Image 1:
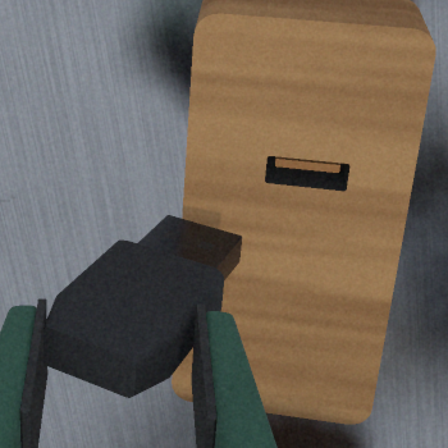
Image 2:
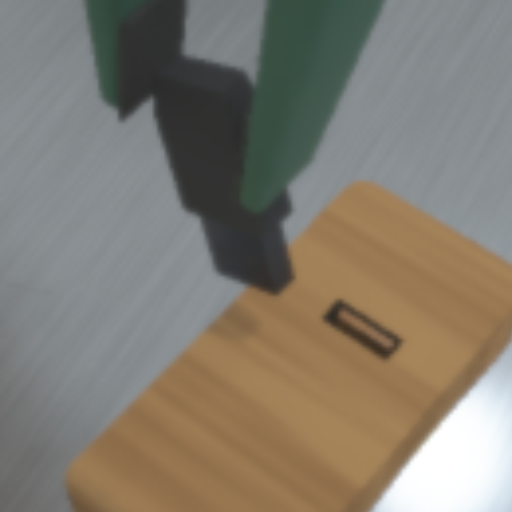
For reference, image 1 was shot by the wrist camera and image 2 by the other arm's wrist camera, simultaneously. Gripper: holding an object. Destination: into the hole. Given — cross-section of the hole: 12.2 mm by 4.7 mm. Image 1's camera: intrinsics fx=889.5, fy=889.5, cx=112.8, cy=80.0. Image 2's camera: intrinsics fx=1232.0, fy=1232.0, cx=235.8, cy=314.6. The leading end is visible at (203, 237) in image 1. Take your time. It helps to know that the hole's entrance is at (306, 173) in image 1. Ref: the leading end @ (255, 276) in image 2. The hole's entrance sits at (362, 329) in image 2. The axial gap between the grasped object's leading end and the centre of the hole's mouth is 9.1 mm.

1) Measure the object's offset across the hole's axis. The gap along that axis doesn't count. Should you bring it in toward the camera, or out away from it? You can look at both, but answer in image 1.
In toward the camera

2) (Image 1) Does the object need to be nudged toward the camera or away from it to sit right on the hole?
Toward it

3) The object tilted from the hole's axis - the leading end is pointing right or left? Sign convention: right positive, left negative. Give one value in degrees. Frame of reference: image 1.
19

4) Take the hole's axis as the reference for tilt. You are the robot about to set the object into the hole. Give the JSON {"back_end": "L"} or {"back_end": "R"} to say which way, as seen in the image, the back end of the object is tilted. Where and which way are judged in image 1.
{"back_end": "L"}

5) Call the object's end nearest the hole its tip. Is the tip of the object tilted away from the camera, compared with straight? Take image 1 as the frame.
Yes

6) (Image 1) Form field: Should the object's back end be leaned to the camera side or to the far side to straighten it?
The back end should be leaned 5° to the far side.

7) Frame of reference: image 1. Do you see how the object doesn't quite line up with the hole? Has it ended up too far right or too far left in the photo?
It's ended up too far left.

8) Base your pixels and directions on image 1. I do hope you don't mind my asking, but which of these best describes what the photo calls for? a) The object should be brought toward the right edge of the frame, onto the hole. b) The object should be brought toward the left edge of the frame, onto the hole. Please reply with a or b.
a
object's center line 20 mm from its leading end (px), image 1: (142, 303)
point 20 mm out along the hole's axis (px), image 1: (310, 247)
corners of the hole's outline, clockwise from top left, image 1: (267, 155), (350, 164), (346, 191), (264, 182)
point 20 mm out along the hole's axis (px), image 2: (372, 248)
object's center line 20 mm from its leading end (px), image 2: (224, 163)
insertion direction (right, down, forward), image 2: [0.02, 0.56, 0.83]
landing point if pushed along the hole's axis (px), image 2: (255, 311)
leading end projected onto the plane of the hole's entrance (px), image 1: (208, 206)

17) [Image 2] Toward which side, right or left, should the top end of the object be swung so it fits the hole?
right

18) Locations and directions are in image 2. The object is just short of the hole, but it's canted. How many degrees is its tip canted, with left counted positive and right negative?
-13°
